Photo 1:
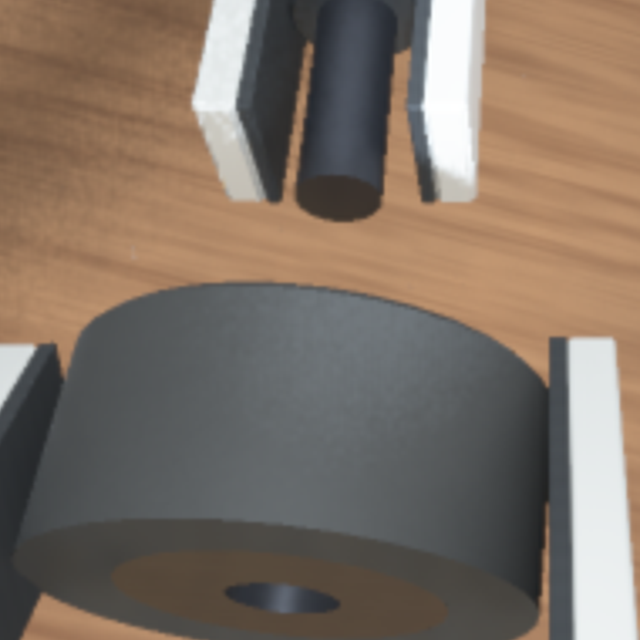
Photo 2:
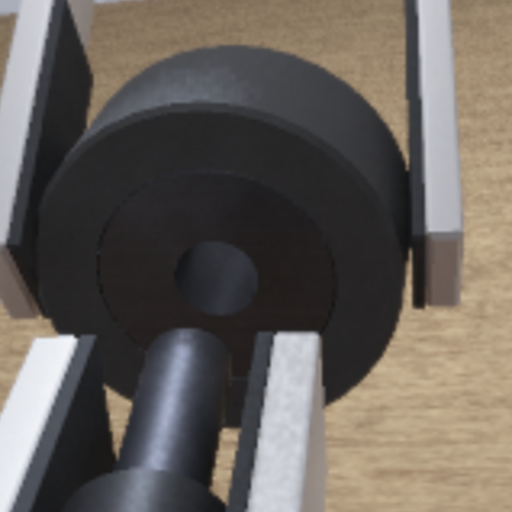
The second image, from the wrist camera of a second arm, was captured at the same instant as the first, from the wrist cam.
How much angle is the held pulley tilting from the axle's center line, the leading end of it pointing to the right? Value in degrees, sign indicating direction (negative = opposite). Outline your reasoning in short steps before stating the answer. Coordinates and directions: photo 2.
Leading end at (216, 278)
10 mm back along its center line: (232, 237)
If it were straight, that would be at (225, 235)
The difference has a component of 6.9 px to the right
At about 8.07 px/mm, that's 6.9 / 8.07 = 0.9 mm
Its rear end leans asin(0.9 / 10) = 5° that way, so its leading end points to the left
Final answer: -5
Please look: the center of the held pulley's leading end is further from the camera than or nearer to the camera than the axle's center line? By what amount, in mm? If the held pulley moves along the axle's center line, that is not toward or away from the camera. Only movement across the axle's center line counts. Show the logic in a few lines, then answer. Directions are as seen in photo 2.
Photo 2: leading end at (216, 278), axle at (189, 363)
Photo 1: leading end at (320, 386), axle at (338, 198)
Let g be the gap along the axis, d the offset away from photo 2's camera, and s the offset to the right in photo 2
s ≈ 0.8 mm
In photo 2 it looks 10.2 mm out along the axis: 0.61 g - 0.79 d = 10.2
In photo 1 it looks 17.7 mm out along the axis: 0.84 g + 0.48 d + 0.24 s = 17.7
Solving: g = 19.6 mm, d = 2.2 mm
Final answer: 2.2 mm further
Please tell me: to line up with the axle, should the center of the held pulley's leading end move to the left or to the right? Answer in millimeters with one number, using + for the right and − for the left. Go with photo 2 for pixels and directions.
-0.8
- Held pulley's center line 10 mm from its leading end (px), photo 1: (302, 490)
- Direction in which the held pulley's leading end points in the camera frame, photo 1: [0.06, -0.83, 0.55]
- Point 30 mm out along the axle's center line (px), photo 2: (222, 217)
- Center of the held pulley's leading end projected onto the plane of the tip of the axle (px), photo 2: (193, 381)
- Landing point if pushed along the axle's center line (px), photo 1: (339, 211)
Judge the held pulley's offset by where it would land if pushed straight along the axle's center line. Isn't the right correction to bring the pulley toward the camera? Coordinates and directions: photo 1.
Yes
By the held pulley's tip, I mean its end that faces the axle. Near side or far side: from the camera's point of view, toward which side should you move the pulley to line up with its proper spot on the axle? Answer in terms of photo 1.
Near side
